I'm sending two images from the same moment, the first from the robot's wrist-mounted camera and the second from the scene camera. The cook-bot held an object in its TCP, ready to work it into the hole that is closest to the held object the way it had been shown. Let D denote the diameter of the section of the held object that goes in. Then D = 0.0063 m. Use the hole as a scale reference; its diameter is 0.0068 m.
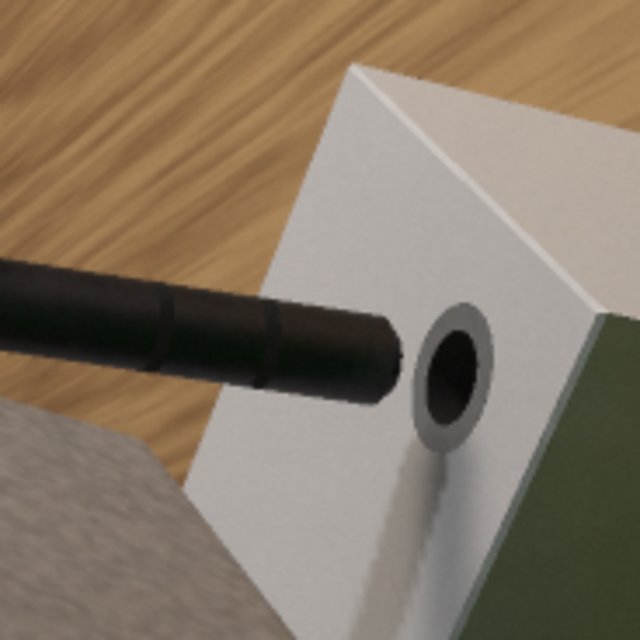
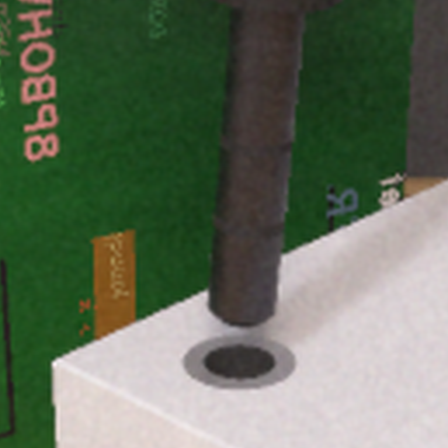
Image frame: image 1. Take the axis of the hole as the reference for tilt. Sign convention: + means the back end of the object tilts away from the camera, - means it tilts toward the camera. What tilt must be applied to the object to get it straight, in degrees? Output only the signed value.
-3

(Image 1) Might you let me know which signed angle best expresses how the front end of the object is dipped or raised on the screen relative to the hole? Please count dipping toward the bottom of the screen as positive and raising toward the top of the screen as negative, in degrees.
-4°
